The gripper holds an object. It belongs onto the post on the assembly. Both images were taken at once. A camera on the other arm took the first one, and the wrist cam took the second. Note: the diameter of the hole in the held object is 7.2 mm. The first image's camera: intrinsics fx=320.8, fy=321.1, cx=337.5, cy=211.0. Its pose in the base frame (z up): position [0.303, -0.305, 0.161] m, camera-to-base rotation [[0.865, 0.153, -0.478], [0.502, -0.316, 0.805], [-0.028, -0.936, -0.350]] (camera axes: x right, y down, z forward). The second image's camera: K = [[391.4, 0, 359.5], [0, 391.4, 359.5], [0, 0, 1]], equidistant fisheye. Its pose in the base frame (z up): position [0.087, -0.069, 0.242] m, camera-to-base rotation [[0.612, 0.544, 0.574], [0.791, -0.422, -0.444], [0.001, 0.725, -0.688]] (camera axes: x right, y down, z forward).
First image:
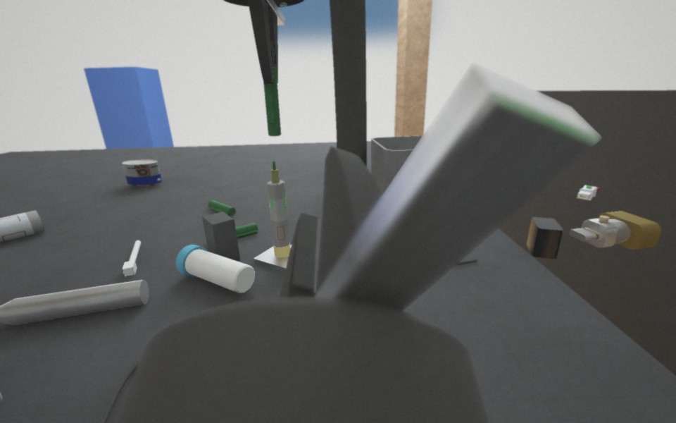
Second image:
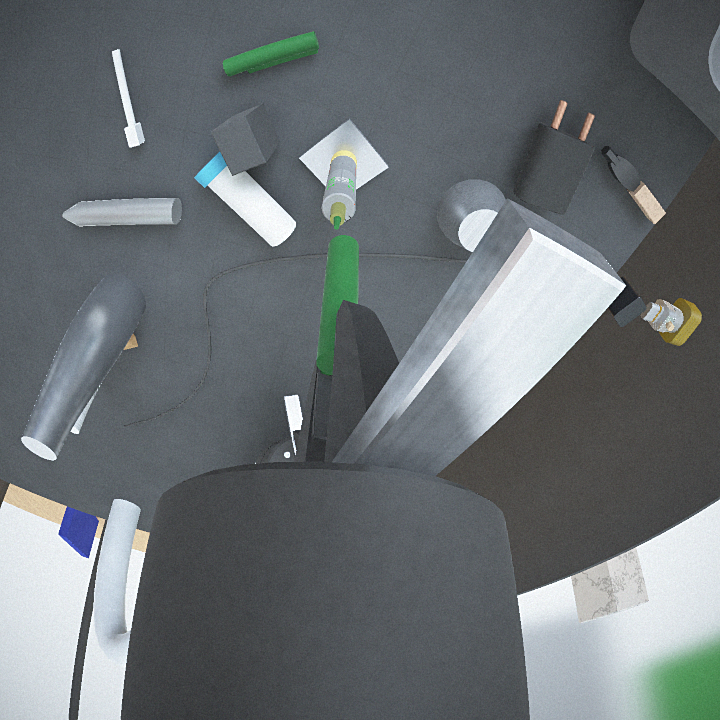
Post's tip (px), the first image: [273, 161]
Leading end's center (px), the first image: [274, 135]
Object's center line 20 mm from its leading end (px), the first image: [272, 107]
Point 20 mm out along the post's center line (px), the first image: [270, 134]
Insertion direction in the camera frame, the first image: [0.03, 0.94, 0.35]
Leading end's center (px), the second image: [343, 247]
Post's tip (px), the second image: [336, 227]
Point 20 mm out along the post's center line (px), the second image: [333, 254]
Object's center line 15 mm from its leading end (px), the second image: [341, 276]
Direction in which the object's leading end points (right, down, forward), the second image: [0.01, -0.79, 0.62]
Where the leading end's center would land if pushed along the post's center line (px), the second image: [345, 221]
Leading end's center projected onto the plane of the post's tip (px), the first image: [277, 160]

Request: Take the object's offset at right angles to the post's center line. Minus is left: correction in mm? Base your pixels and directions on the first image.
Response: -2.8 mm

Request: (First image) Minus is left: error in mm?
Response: 2.8 mm

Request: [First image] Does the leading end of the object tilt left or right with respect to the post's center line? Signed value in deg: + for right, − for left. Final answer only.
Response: -1

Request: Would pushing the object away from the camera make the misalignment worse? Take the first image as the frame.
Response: Yes

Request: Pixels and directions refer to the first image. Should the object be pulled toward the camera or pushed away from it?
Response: pulled

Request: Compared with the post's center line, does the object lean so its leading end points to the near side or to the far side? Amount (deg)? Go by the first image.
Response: Far side, 5°

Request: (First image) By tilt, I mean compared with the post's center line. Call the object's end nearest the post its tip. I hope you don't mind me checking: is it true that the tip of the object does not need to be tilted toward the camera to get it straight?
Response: No
